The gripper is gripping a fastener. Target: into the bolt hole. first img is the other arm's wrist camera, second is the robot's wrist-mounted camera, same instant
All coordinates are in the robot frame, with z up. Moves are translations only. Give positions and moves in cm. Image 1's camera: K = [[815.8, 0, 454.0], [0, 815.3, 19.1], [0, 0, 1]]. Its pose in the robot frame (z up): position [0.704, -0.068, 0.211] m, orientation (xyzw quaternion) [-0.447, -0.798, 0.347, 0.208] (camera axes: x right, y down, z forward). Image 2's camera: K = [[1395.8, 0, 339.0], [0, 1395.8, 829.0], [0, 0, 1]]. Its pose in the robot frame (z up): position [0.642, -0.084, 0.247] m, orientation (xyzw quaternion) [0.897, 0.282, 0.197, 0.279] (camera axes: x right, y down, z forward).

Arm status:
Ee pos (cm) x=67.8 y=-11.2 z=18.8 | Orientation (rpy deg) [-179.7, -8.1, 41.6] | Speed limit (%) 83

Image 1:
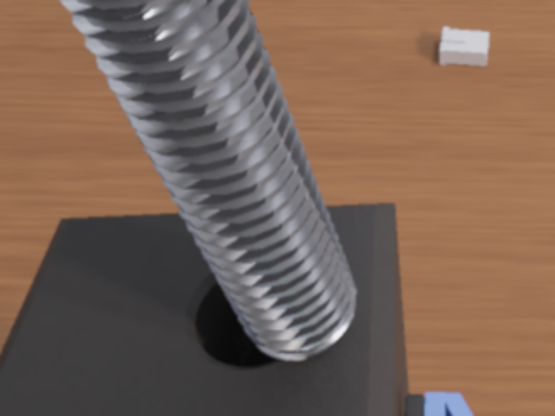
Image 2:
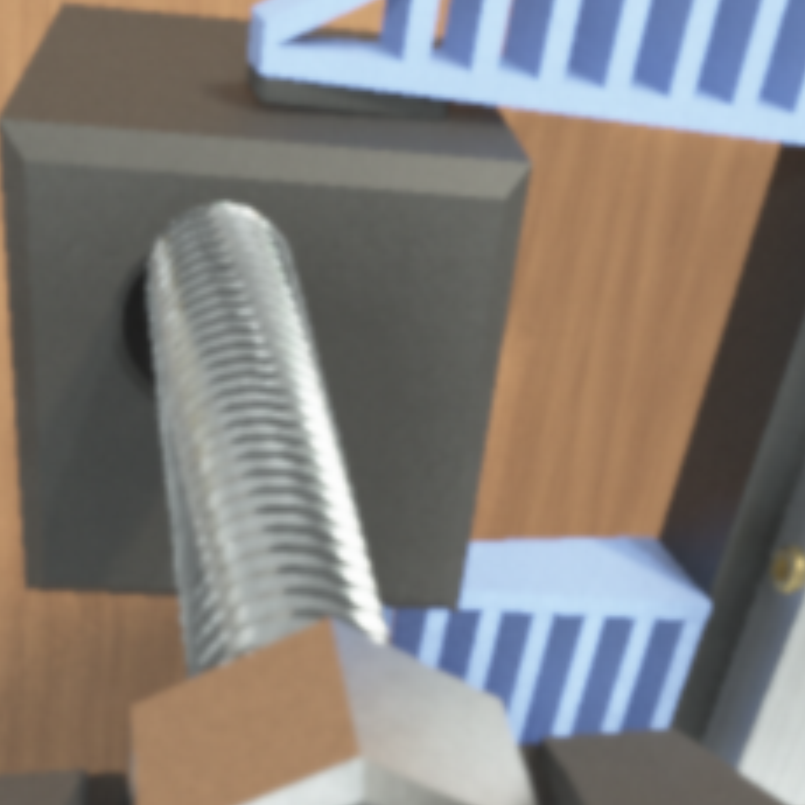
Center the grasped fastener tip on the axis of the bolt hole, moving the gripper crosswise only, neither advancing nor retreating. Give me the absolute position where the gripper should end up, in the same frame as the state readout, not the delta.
x=68.0 y=-11.7 z=18.8
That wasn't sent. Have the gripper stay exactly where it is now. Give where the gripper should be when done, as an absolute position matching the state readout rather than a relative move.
x=67.8 y=-11.2 z=18.8
